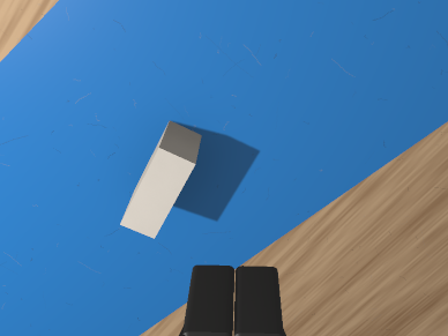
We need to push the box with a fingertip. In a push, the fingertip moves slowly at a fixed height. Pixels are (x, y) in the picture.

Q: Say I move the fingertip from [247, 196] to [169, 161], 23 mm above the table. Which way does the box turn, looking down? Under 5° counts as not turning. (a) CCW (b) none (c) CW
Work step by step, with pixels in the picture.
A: In the picture, it goes mostly left.
The center of mass is at [162, 178].
The push's line passes above the center of mass.
Pushing left, above the center of mass, turns it counterclockwise.
Answer: a
